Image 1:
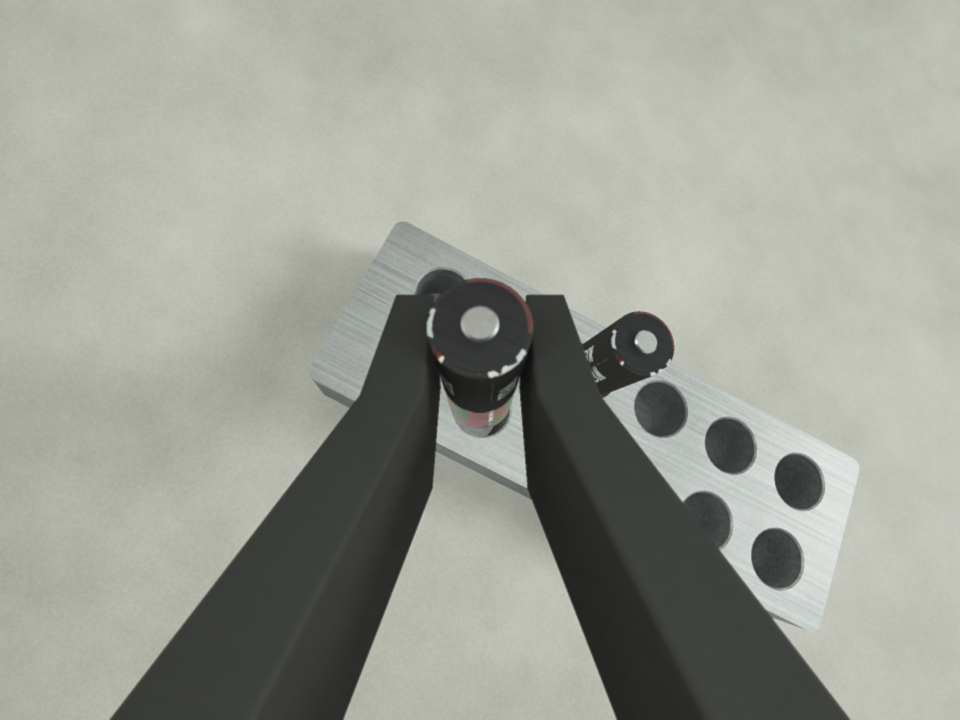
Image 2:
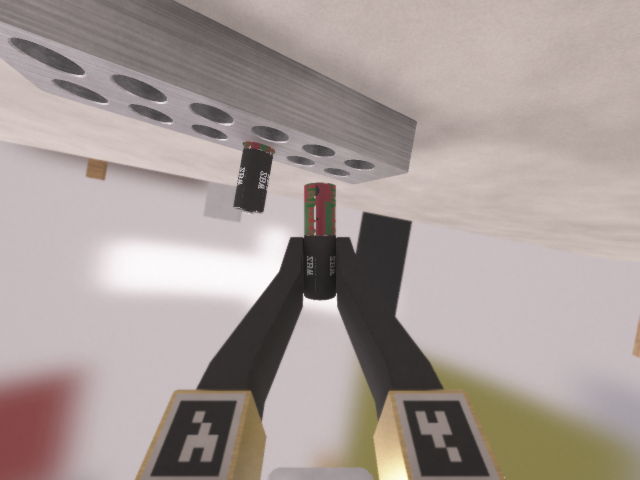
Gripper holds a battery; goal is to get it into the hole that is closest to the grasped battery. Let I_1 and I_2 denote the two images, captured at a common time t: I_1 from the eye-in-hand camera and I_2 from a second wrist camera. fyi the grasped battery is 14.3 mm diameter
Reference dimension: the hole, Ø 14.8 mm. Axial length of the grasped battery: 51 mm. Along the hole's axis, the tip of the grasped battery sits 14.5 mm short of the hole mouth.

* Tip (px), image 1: (480, 397)
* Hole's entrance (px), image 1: (482, 406)
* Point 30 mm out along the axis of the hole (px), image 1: (508, 386)
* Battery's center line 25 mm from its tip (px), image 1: (480, 371)
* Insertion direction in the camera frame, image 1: [-0.17, 0.22, 0.96]
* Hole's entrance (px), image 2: (318, 151)
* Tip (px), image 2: (319, 185)
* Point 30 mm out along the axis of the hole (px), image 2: (307, 218)
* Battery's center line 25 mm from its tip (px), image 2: (319, 241)
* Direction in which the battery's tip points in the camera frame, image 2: [0.00, -1.00, -0.05]
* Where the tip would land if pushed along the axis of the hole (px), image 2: (325, 152)
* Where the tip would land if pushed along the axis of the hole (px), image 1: (470, 406)
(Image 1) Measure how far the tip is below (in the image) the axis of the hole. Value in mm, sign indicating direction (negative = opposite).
0.0
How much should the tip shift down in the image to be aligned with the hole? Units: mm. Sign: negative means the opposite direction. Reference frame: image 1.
0.0
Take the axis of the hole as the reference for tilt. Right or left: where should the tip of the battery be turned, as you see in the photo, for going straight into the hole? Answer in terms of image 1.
left
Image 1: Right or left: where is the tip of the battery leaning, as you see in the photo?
right
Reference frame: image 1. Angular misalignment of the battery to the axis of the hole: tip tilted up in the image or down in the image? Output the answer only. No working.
Down
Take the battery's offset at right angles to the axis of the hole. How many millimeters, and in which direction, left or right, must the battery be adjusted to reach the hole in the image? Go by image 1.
3.1 mm, right
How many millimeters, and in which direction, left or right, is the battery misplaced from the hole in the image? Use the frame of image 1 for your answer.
3.1 mm, left
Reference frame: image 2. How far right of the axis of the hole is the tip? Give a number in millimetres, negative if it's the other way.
+3.1
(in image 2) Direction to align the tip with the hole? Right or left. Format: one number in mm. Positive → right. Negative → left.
-3.1
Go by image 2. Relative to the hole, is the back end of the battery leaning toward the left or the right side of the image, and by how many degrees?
Toward the right side, 10 degrees
